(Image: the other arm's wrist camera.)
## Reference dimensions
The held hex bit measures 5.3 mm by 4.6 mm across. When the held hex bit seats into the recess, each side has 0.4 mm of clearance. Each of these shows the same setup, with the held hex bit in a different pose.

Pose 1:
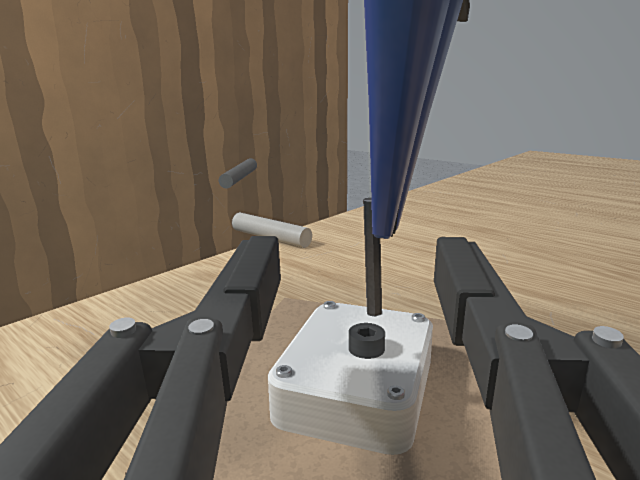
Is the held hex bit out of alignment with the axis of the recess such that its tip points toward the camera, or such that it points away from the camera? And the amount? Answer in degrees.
Toward, 3°

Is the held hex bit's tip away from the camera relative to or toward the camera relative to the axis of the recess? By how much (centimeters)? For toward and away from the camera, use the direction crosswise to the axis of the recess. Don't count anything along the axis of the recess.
Toward, 0.48 cm

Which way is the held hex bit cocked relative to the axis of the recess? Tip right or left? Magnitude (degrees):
Right, 3°
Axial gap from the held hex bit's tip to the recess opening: 0.91 cm

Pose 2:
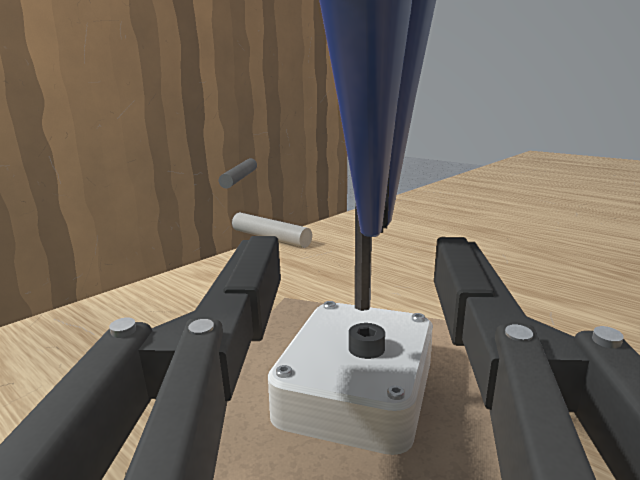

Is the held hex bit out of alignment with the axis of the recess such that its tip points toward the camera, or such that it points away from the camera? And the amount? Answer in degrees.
0°

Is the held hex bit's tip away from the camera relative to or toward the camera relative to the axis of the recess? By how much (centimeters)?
Toward, 0.53 cm

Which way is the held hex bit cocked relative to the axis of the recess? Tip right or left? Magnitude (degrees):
0°
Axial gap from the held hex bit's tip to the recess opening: 1.12 cm

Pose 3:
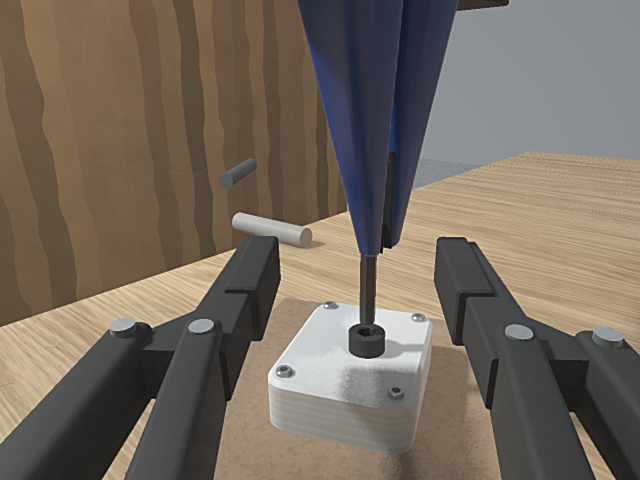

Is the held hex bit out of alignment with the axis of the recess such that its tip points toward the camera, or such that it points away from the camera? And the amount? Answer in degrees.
0°

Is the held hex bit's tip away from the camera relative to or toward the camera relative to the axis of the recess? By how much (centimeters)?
0.00 cm

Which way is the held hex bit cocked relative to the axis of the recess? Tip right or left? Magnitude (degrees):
0°
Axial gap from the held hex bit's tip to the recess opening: 0.35 cm

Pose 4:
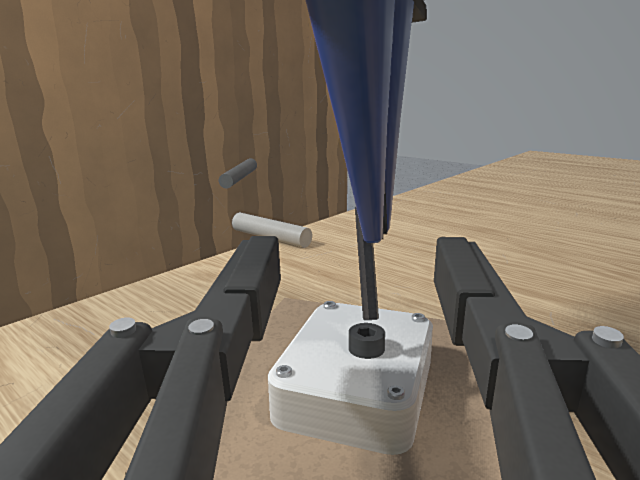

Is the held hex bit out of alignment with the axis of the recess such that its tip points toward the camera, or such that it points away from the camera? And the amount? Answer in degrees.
Toward, 23°

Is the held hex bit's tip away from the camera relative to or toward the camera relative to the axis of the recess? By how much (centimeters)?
Toward, 0.34 cm

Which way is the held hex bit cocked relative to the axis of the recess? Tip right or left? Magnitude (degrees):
Right, 6°
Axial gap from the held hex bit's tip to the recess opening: 0.62 cm

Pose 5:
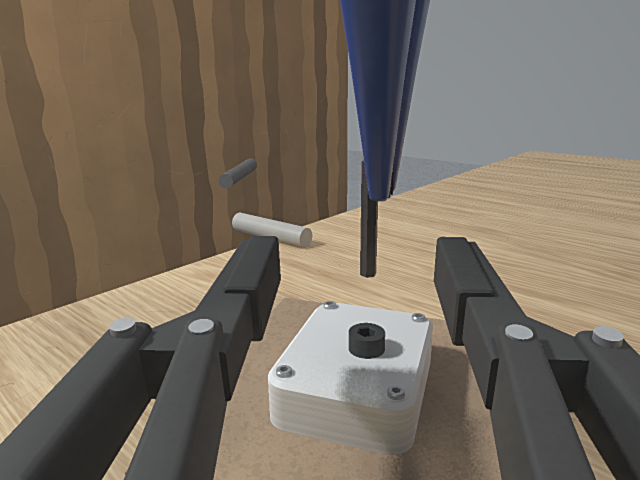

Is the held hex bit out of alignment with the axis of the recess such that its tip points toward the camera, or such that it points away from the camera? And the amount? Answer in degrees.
0°

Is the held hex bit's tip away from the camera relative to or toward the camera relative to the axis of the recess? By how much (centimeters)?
0.00 cm

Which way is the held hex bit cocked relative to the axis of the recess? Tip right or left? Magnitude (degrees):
0°
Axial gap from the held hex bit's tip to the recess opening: 1.98 cm

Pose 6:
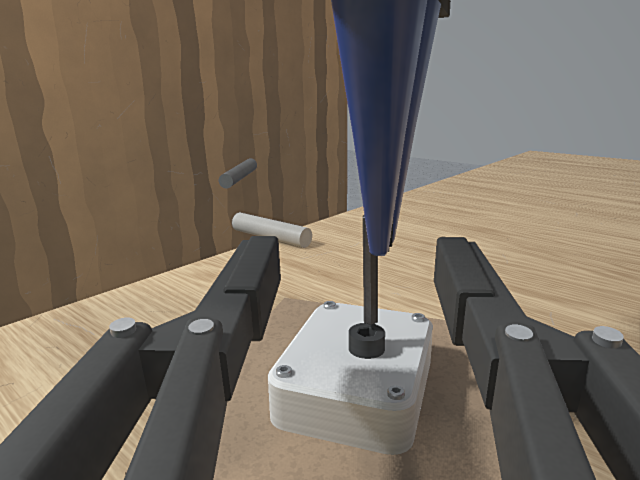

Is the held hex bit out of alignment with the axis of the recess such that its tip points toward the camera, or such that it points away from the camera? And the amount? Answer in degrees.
Toward, 1°

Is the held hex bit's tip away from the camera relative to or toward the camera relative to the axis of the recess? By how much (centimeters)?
Away, 0.29 cm

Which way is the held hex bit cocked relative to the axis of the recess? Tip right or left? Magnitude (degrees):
Right, 2°
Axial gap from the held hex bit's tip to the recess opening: 0.21 cm

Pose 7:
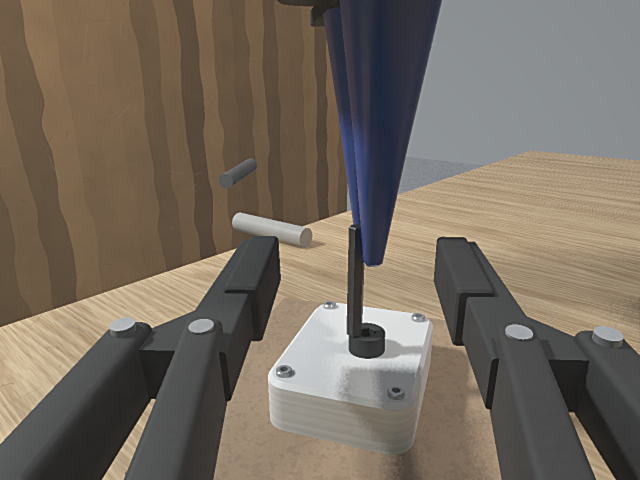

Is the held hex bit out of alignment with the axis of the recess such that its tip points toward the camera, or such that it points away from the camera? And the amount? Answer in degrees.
Toward, 1°

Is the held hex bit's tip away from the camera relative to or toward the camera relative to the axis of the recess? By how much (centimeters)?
Toward, 0.20 cm

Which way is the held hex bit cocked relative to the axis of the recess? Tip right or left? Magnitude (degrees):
Left, 1°
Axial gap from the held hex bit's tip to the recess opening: 0.02 cm

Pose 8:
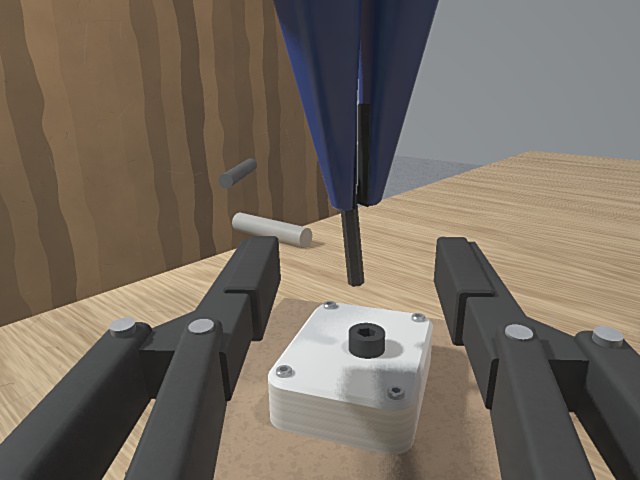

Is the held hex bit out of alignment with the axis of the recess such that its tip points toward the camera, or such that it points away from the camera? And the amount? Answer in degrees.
Toward, 3°

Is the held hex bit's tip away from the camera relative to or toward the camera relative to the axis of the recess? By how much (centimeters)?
Away, 0.06 cm

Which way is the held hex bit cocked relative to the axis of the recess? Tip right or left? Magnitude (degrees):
Right, 6°
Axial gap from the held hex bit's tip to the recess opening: 1.63 cm
